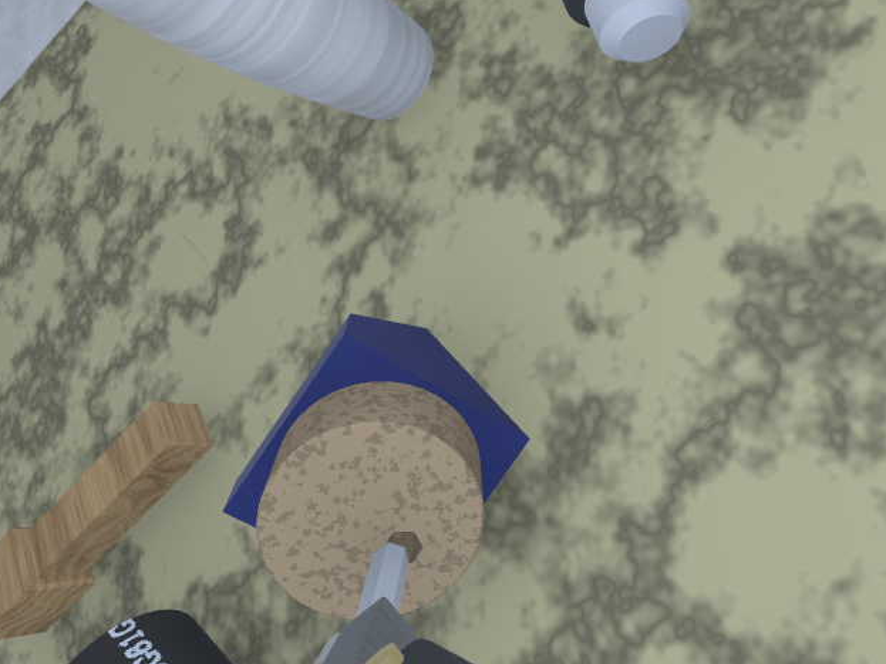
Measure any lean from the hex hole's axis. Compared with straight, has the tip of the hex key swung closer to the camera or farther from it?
farther
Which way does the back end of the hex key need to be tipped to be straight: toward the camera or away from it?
The back end needs to be tipped away from the camera.
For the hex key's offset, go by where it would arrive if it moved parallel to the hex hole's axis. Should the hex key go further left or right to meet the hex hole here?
right
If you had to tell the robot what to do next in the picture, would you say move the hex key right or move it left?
I'd say move it right.
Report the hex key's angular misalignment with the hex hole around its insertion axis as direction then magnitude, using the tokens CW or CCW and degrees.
CW 17
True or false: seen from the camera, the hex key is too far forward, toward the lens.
False
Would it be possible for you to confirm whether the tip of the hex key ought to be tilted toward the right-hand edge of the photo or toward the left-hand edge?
It ought to be tilted toward the left-hand edge.
